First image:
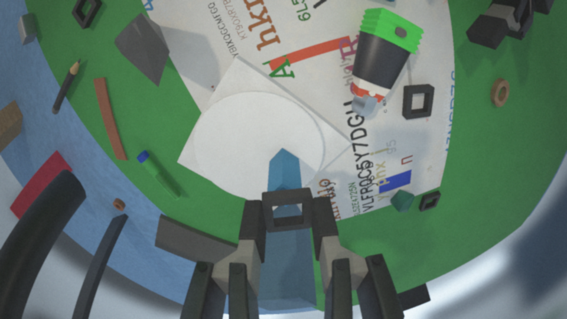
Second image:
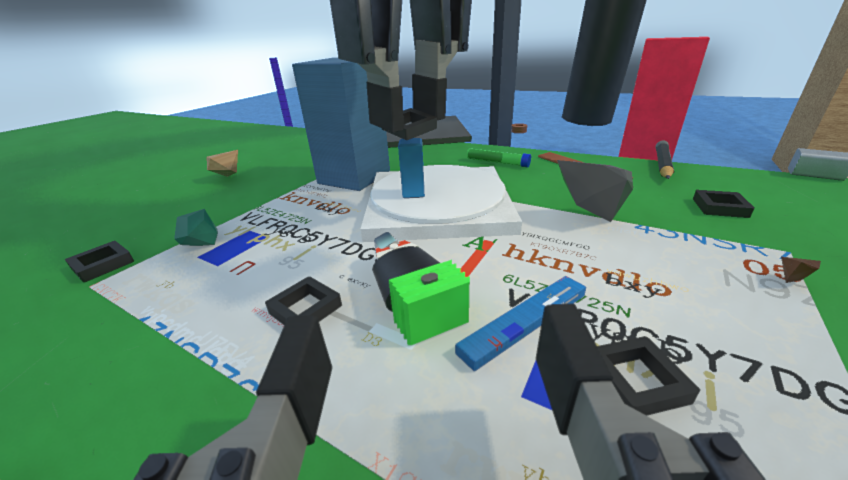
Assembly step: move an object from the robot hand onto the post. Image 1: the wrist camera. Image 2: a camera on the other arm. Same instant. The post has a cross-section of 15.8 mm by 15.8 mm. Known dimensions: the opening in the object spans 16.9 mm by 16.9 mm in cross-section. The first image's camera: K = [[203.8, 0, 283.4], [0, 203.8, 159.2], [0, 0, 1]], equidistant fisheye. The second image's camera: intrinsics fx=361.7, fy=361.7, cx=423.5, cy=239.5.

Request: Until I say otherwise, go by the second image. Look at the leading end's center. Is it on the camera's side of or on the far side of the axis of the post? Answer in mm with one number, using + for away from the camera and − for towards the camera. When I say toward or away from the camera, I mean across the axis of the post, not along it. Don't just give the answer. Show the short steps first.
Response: The second image: leading end at (409, 129), post at (410, 140)
The first image: leading end at (287, 206), post at (284, 197)
Let g be the gap along the axis, d the offset away from the second image's camera, and s the offset to the right in the second image
s ≈ -0.2 mm
In the second image it looks 7.5 mm out along the axis: 0.96 g + 0.27 d = 7.5
In the first image it looks 1.4 mm across the axis (right is positive): -0.59 d - 0.8 s = 1.4
Solving: g = 8.4 mm, d = -2.1 mm
Answer: -2.1
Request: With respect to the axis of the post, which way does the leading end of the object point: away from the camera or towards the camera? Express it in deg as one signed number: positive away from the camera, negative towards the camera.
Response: 8
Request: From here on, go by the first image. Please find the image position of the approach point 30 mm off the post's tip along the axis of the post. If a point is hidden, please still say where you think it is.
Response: (285, 240)
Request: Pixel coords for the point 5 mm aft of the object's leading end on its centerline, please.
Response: (288, 212)
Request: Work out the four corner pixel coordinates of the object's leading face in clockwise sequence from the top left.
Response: (261, 191), (310, 186), (309, 219), (266, 223)
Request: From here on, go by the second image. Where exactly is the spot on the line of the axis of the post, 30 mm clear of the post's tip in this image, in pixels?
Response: (407, 93)
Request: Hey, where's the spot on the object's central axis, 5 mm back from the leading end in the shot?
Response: (408, 121)
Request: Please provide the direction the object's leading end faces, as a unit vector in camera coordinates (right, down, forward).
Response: [0.04, 0.78, 0.63]
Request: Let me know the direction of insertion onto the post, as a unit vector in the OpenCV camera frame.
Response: [0.05, 0.86, 0.51]
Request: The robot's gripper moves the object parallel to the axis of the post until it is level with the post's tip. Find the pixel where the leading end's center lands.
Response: (410, 141)
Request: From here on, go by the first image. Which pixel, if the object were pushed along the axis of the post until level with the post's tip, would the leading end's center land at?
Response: (286, 195)
